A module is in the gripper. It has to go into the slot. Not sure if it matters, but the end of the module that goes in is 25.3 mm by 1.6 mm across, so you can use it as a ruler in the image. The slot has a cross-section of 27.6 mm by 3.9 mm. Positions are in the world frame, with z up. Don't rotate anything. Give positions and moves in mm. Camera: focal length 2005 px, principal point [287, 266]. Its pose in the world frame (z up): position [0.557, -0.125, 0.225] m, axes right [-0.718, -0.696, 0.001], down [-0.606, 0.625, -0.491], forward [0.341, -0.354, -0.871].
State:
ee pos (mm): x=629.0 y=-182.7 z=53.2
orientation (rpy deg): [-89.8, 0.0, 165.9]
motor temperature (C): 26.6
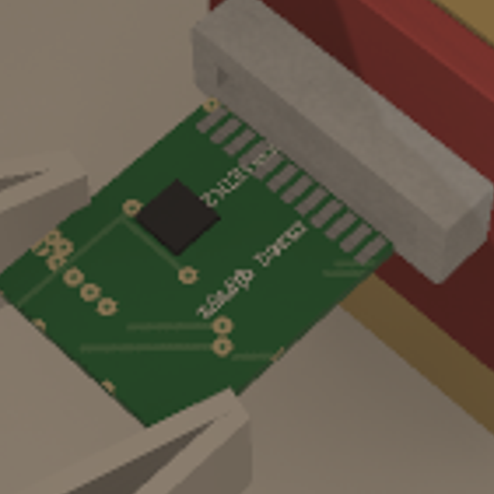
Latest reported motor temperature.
26.6 C
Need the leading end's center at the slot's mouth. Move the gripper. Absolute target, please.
x=629.1 y=-184.5 z=54.3
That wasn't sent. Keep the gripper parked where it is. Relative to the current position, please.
x=0.0 y=0.0 z=0.0
